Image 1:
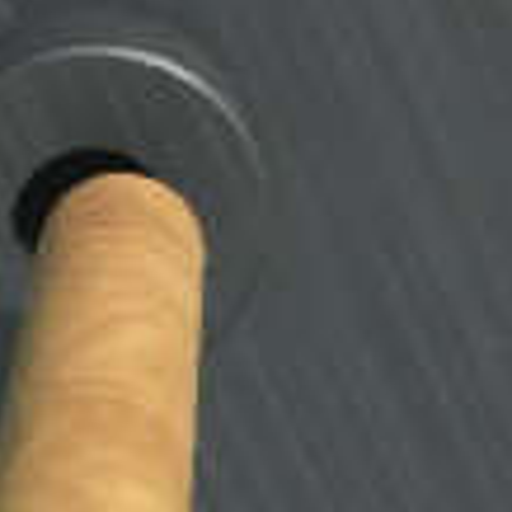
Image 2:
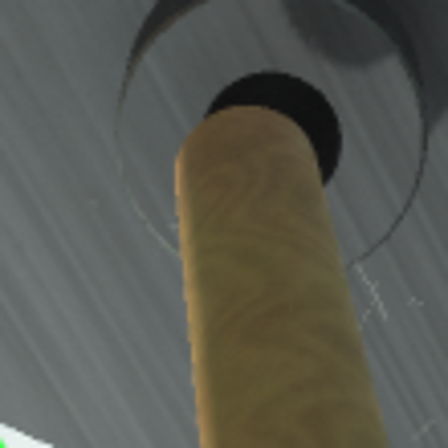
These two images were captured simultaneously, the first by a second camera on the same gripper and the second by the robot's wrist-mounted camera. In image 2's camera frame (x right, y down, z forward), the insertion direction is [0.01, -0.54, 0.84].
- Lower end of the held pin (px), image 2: (246, 176)
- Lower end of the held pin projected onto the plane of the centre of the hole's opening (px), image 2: (249, 147)
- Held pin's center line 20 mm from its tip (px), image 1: (106, 367)
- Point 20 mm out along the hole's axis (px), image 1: (103, 335)
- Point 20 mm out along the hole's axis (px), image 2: (264, 235)
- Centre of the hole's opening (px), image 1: (91, 227)
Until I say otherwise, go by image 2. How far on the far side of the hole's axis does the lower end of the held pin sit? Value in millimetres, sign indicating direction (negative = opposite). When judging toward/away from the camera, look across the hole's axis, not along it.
+0.6
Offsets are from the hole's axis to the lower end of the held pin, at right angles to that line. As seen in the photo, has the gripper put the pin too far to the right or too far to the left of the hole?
It has put it too far to the left.
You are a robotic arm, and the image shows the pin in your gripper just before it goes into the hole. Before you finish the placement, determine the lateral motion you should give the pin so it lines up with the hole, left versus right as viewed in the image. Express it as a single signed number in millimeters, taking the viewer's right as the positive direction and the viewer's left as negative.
+1.7 mm
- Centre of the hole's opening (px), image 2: (270, 142)
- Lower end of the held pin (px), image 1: (121, 254)
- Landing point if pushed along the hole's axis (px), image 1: (116, 221)
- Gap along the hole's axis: 6.6 mm
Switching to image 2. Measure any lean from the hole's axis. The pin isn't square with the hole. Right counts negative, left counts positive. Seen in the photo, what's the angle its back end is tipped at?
-5°
